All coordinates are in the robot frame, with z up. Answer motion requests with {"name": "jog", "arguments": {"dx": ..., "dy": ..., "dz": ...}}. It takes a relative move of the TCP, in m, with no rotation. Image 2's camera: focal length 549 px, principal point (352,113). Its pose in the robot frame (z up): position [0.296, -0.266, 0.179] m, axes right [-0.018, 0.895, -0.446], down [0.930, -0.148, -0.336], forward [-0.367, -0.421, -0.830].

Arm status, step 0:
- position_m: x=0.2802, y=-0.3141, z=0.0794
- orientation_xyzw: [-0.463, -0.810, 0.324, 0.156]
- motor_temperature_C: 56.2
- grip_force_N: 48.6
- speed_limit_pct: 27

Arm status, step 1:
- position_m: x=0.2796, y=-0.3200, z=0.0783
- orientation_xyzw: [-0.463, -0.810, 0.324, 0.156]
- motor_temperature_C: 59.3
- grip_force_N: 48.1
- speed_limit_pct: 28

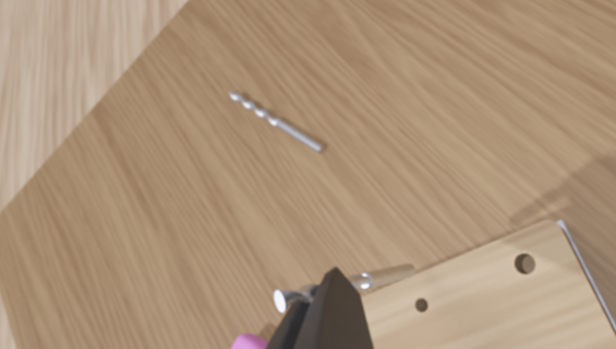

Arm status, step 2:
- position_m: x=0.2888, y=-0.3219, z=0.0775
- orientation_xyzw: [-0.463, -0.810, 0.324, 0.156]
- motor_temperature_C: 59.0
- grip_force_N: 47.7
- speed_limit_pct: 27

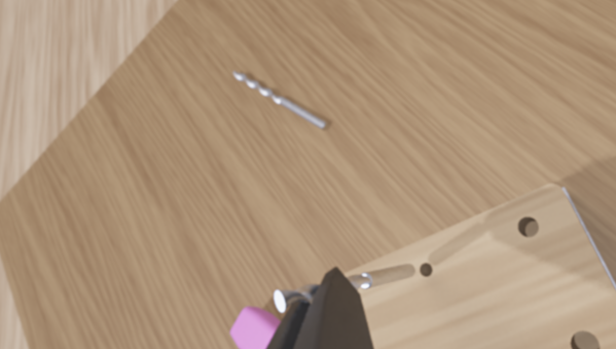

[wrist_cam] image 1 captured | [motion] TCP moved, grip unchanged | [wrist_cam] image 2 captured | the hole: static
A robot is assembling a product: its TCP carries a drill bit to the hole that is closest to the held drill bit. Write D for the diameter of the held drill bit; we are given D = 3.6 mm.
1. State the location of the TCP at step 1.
x=0.2796, y=-0.3200, z=0.0783

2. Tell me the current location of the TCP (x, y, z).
x=0.2888, y=-0.3219, z=0.0775

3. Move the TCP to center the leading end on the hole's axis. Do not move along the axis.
{"name": "jog", "arguments": {"dx": -0.0001, "dy": 0.0020, "dz": -0.0001}}
